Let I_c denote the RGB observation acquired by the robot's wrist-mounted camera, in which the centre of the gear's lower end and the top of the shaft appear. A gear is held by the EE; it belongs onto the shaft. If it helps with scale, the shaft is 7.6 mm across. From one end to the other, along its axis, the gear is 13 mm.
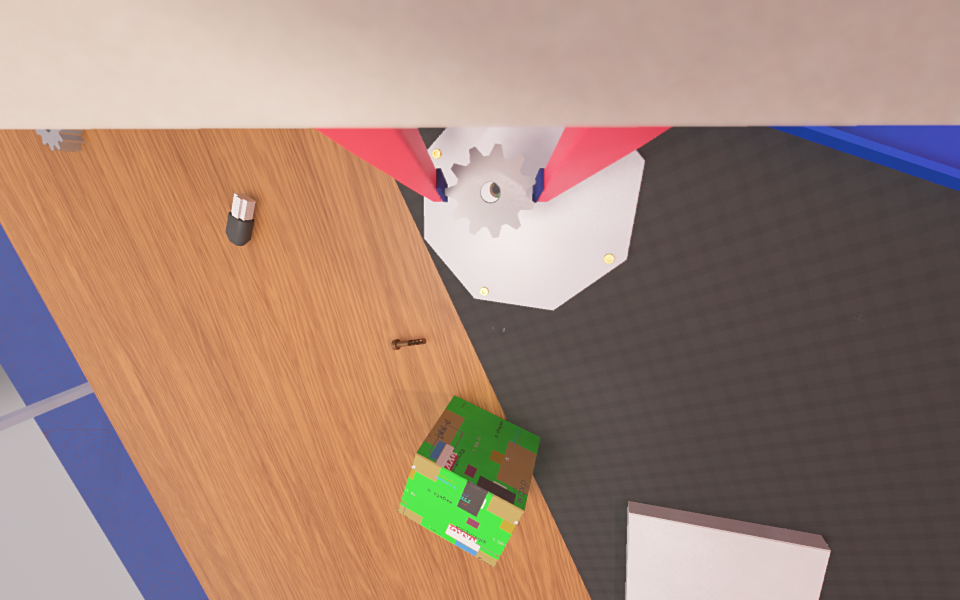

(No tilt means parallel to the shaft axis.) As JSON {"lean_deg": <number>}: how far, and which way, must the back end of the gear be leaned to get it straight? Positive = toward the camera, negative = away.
{"lean_deg": -16}
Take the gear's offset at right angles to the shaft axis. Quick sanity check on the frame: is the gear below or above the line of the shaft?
Below
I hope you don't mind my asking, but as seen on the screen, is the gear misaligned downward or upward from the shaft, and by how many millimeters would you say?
Downward, 0.8 mm
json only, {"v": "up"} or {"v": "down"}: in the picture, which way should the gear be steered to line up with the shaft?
{"v": "up"}
